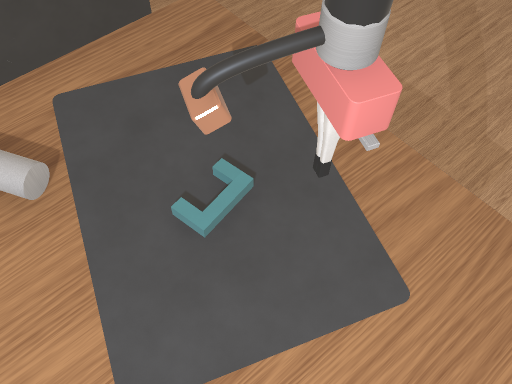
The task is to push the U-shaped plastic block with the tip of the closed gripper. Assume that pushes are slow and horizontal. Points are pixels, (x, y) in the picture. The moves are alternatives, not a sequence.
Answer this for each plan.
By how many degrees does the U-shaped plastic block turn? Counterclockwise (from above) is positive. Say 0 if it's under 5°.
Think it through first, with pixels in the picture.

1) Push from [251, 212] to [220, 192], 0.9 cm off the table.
Center of mass: [217, 198]
Looking along the push, its line passes 0.8 cm right of the center of mass.
Pushing on the right turns it counterclockwise.
Answer: 24

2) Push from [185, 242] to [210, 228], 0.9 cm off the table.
Center of mass: [217, 198]
Looking along the push, its line passes 2.7 cm right of the center of mass.
Pushing on the right turns it counterclockwise.
Answer: 9
